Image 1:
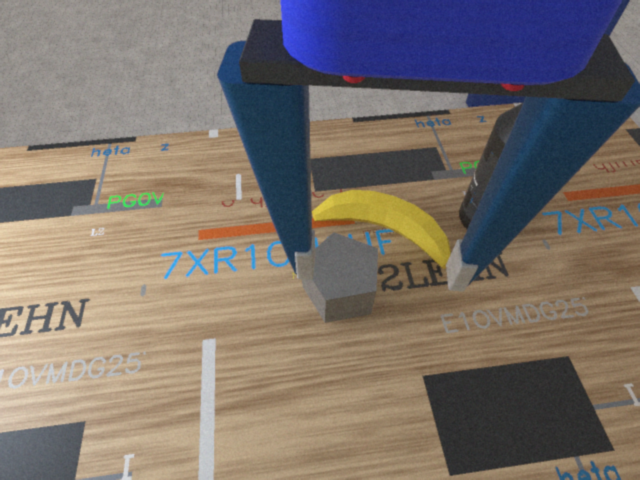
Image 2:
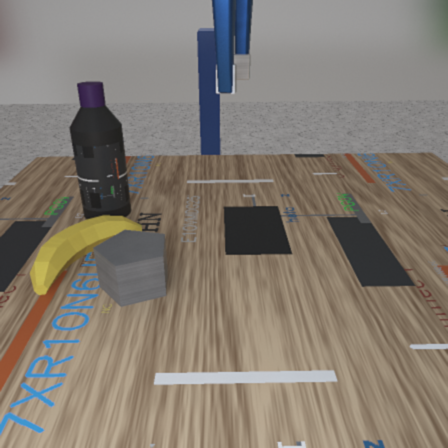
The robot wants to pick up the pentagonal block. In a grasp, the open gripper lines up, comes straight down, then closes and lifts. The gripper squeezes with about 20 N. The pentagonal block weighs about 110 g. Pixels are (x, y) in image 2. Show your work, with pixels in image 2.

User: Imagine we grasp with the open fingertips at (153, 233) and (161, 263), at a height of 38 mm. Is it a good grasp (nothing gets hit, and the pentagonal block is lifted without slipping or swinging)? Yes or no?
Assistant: Way in: clear.
The fingers overlap it by 4 mm from their tips.
Width at the pads: 48 mm
Once gripped, the pads press on it about 20° from head-on.
Weight: about 110 g
Center of mass: (134, 265), 22 mm horizontally from the middle of where it's gripped
The pads can hold that.
Answer: Yes
